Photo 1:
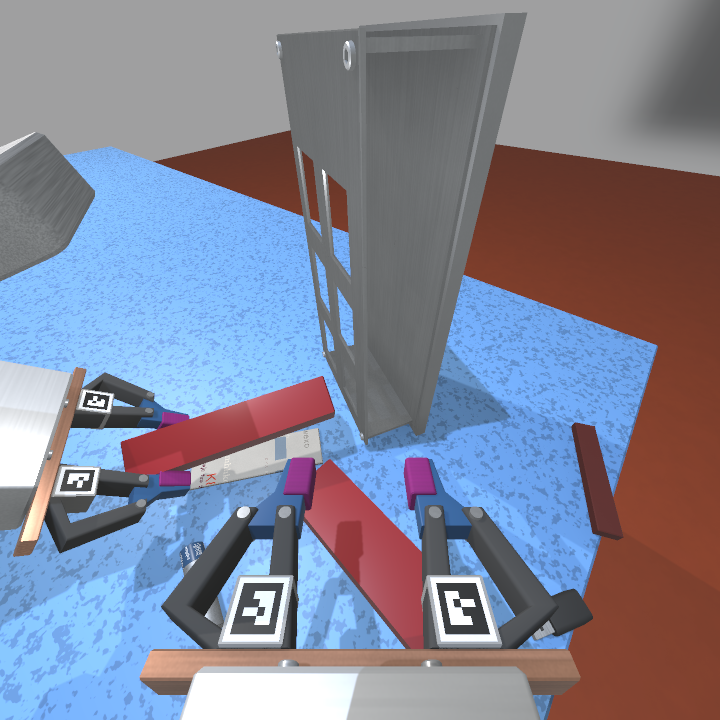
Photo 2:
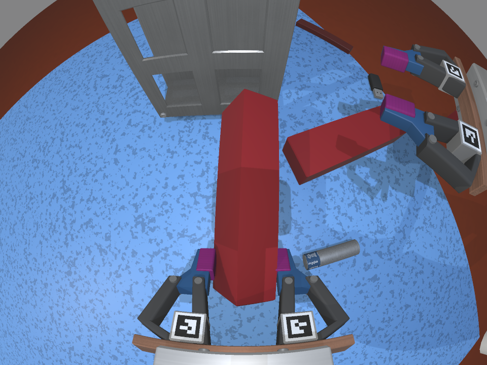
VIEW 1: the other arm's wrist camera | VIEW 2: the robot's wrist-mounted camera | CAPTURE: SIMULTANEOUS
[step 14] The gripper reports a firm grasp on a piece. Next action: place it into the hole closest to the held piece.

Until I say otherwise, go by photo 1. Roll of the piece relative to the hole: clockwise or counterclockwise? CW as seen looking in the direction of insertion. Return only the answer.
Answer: clockwise
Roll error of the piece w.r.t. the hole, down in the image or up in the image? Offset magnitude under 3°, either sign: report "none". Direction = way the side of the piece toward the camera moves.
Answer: down
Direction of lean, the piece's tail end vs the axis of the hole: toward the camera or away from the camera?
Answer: away
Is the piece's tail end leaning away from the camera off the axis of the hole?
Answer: yes
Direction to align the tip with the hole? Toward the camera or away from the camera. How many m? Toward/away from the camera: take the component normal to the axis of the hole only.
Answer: 0.0054 m away
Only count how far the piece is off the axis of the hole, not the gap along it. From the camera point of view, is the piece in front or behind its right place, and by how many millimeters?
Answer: In front, 5.4 mm
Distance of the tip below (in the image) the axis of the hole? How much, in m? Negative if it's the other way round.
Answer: 0.0049
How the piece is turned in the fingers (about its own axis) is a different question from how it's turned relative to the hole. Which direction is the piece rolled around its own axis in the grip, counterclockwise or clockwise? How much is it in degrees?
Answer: 28° clockwise
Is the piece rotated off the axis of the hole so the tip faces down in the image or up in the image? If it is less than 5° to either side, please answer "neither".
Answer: neither
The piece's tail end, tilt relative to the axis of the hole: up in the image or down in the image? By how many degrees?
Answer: 1° down
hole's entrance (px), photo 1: [348, 384]
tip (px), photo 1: [329, 397]
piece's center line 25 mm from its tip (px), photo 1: [296, 408]
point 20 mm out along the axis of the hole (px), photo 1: [324, 392]
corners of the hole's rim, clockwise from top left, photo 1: [340, 351], [355, 381], [356, 415], [343, 387]
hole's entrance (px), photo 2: [238, 88]
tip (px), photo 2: [248, 105]
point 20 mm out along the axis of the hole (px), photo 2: [238, 108]
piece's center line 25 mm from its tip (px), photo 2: [247, 136]
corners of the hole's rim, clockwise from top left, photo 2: [216, 70], [260, 70], [257, 103], [221, 103]
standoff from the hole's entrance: 0.0178 m
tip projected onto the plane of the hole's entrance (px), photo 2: [248, 87]
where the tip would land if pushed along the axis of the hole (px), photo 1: [351, 390]
